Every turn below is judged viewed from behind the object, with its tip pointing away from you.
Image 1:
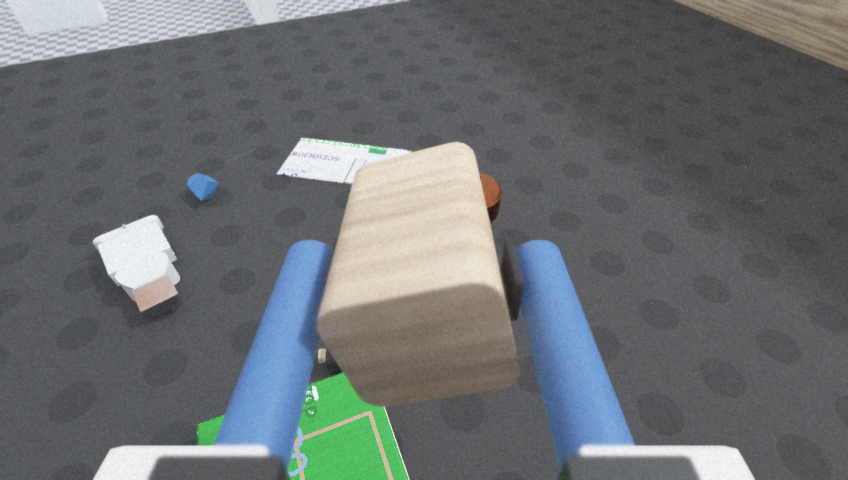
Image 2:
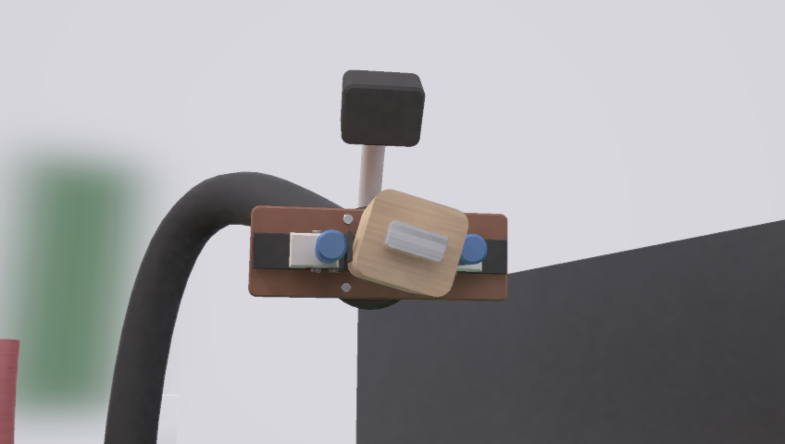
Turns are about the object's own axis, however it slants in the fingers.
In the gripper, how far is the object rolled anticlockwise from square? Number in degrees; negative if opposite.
15

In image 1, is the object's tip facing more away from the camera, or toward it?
away

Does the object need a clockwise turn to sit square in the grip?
yes
